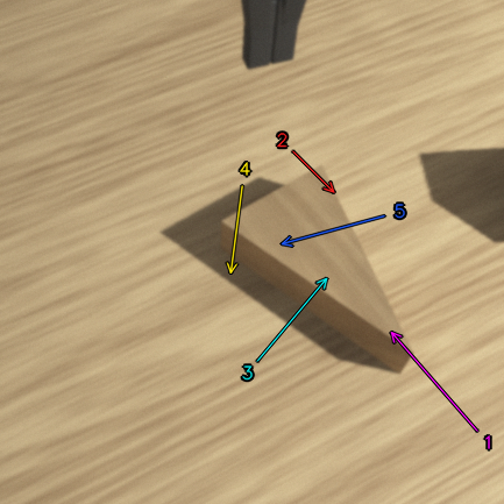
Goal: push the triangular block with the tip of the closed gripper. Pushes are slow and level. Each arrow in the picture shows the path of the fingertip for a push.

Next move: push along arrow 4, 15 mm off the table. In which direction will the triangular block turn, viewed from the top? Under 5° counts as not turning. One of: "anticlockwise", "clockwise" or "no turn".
anticlockwise
